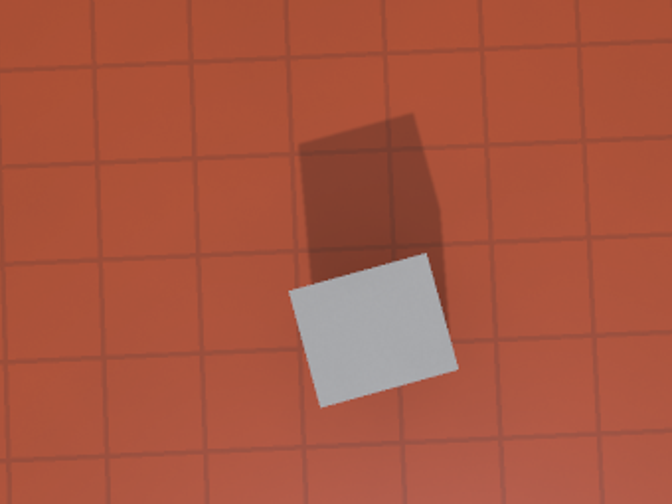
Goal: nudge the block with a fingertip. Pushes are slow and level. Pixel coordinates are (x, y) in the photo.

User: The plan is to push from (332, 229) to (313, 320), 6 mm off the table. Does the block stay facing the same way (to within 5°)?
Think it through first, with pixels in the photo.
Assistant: In the photo, it goes mostly down.
The center of mass is at (378, 331).
The push's line passes left of the center of mass.
Pushing down, left of the center of mass, turns it counterclockwise.
Answer: No.
